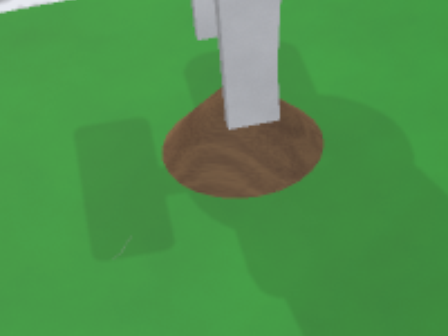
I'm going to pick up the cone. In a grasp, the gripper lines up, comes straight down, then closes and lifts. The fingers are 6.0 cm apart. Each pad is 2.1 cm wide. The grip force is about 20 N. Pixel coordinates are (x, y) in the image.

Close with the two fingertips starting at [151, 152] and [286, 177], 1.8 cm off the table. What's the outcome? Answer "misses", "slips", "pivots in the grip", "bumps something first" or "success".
misses
